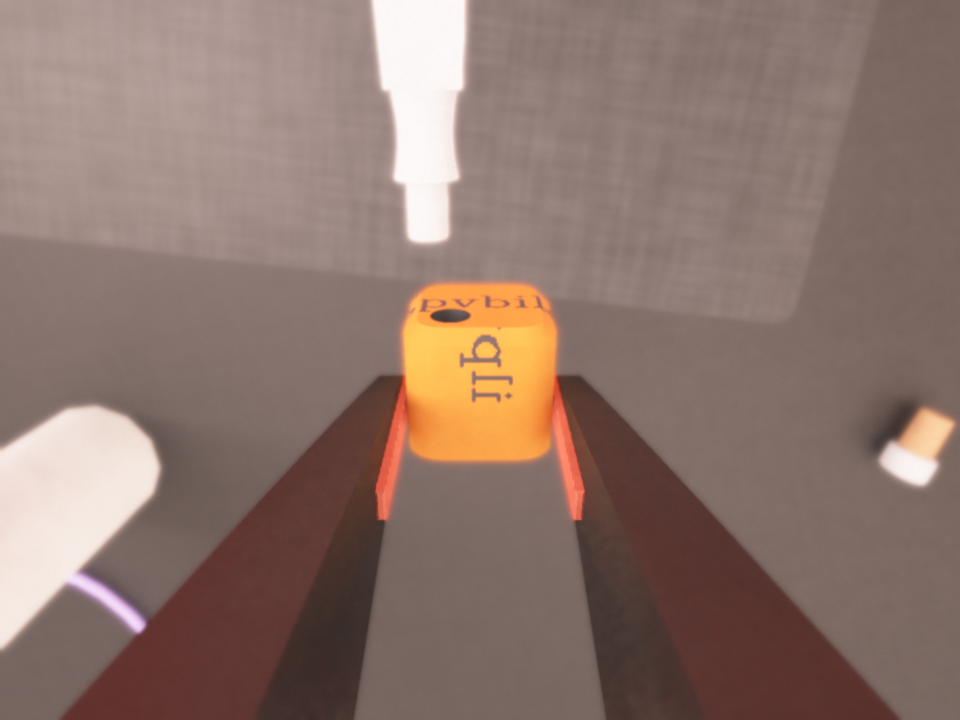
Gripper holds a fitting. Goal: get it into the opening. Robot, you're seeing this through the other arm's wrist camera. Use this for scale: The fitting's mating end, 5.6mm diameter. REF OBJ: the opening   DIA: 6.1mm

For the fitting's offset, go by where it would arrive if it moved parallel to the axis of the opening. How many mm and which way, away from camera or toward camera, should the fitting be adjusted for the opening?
1.3 mm toward the camera.
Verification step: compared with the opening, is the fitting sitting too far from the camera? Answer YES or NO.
YES
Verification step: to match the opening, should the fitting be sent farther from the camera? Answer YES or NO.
NO
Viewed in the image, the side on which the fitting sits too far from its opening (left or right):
Left
